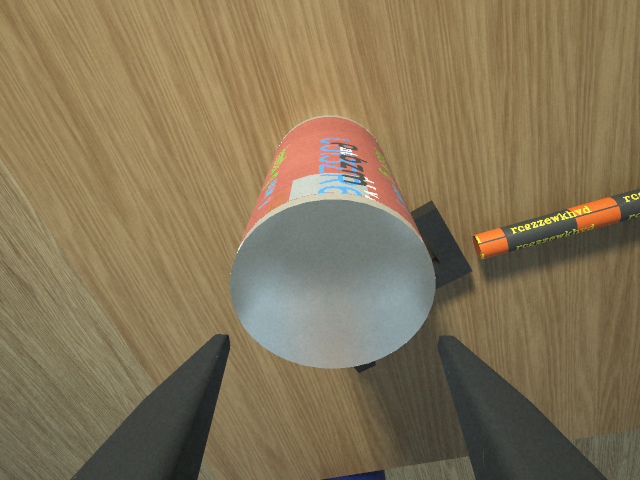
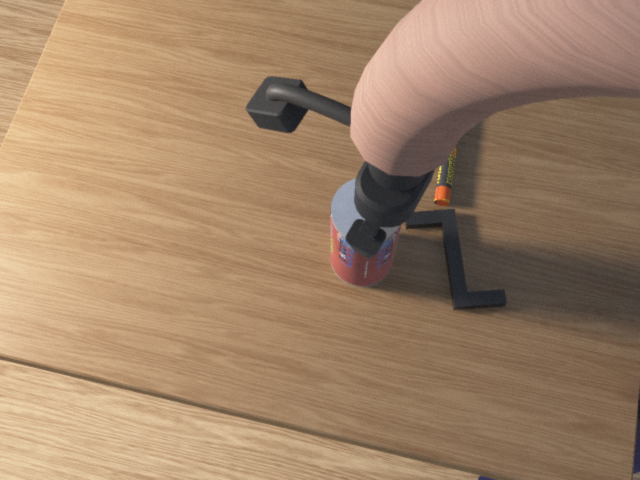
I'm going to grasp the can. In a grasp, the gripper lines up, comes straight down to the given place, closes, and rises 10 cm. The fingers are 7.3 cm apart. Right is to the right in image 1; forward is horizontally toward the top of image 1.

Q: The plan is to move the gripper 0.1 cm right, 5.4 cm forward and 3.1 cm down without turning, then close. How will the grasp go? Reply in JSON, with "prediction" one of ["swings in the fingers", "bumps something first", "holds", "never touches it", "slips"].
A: {"prediction": "slips"}
